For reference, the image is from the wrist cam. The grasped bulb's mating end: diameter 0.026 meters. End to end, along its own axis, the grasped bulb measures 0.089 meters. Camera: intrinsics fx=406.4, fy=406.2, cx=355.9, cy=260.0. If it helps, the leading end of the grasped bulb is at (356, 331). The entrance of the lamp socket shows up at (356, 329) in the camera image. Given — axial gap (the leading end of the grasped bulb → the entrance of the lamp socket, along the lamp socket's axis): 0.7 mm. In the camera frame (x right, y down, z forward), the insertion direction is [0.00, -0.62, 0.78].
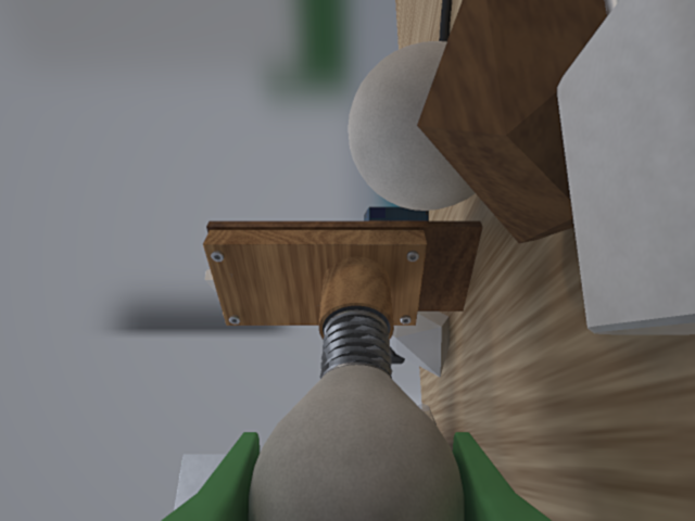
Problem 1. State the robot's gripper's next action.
It's lined up and straight, so guide it straight in.
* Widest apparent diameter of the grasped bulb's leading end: 59 px
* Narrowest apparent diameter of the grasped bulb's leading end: 40 px
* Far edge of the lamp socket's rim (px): (356, 351)
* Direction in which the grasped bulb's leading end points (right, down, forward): [0.00, -0.62, 0.78]
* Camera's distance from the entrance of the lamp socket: 16.3 cm
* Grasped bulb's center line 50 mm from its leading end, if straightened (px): (356, 458)
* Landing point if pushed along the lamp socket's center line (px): (356, 329)
